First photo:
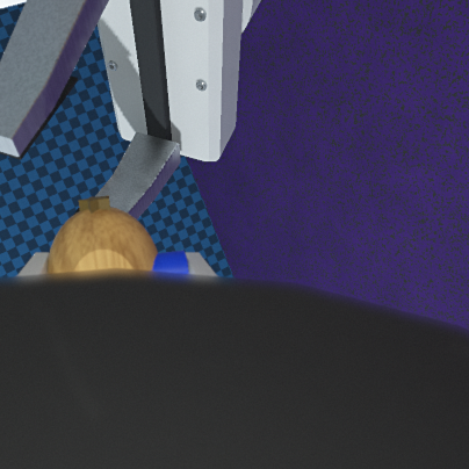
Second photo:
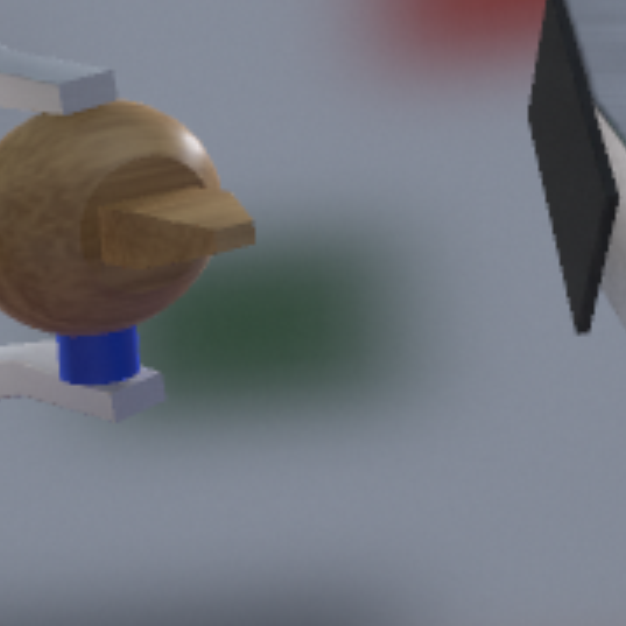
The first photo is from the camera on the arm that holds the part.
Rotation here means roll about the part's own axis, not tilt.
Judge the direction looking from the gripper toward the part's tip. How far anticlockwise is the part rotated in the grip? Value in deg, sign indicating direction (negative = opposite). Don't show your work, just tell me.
6.3
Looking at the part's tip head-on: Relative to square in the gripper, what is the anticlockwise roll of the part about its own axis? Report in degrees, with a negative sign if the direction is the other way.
-6.3
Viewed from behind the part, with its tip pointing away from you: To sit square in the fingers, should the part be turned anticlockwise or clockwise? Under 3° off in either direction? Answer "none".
clockwise
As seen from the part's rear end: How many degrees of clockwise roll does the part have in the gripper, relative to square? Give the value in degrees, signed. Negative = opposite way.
-6.3
